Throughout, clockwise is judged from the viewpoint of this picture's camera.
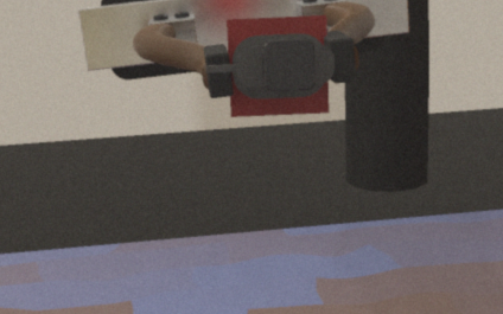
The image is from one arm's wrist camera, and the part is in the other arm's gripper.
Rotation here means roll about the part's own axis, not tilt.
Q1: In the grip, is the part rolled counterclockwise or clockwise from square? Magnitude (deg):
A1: clockwise, 4 deg
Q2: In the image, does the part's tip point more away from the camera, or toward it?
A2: toward
